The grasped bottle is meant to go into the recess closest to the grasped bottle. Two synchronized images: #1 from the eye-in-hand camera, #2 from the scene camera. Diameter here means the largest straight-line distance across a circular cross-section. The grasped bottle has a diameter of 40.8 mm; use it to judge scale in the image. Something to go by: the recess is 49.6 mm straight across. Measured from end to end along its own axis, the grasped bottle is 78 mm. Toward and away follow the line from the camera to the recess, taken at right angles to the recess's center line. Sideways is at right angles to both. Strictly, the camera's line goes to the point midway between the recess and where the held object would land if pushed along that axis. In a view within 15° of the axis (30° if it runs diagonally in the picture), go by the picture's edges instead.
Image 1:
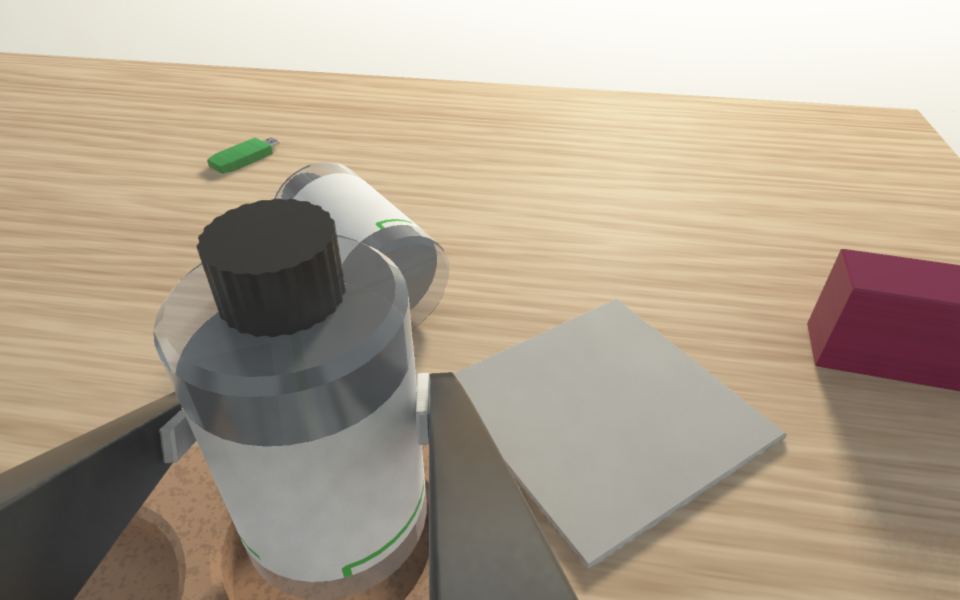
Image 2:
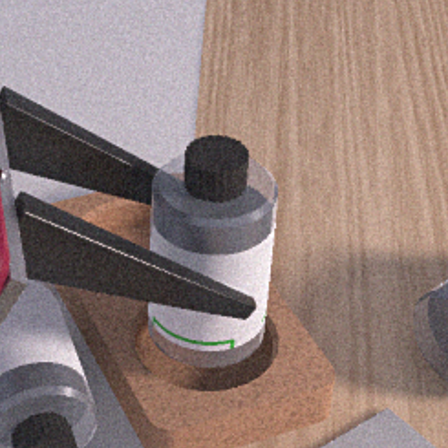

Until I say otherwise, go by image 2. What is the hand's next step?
Move the grasped bottle 3.4 mm to the far side. Then push it straight in.
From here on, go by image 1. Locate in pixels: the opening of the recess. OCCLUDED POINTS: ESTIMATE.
(327, 531)
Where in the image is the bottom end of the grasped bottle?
(338, 516)
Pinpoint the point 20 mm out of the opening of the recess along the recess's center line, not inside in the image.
(314, 482)
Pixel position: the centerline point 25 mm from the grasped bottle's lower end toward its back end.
(321, 449)
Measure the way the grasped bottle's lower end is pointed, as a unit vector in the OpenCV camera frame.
[0.00, 0.76, 0.65]
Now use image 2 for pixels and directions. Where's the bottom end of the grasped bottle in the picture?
(205, 330)
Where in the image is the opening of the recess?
(203, 337)
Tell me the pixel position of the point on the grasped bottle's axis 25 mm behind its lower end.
(208, 278)
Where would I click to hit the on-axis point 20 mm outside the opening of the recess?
(206, 296)
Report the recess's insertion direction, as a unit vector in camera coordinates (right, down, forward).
[0.04, 0.76, 0.65]
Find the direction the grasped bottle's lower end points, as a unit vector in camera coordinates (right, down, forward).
[0.03, 0.76, 0.65]
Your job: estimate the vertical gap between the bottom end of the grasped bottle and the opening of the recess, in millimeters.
6.8
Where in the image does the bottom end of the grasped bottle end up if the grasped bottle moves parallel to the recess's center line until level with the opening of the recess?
(204, 344)
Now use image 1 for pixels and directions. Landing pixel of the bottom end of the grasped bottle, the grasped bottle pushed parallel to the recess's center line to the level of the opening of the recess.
(342, 531)
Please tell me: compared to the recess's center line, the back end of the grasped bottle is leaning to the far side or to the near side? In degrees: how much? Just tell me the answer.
0°
